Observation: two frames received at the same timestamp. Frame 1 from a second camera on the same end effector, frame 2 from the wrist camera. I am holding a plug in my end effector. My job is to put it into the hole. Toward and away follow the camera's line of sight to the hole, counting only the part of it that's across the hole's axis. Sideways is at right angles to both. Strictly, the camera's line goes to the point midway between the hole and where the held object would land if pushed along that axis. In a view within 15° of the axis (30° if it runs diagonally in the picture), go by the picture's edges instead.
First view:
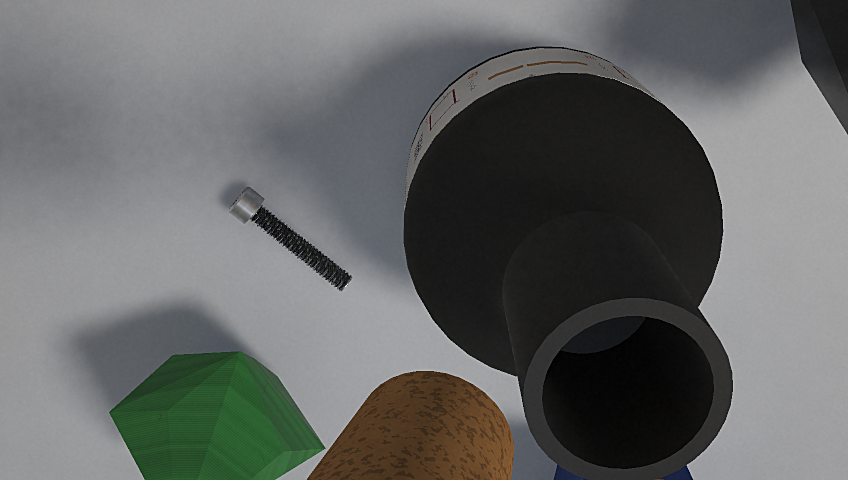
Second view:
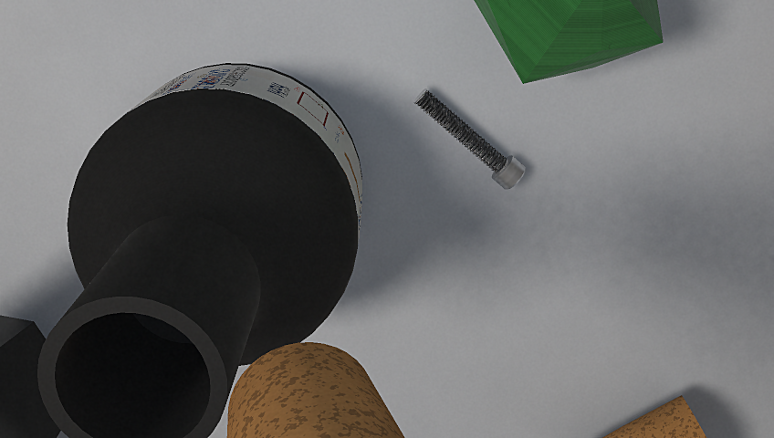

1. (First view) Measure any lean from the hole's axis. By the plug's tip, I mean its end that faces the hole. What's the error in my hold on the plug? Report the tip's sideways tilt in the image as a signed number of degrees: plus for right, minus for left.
12.1°

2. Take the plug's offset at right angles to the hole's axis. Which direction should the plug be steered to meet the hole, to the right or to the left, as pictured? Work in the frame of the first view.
It should be steered to the right.
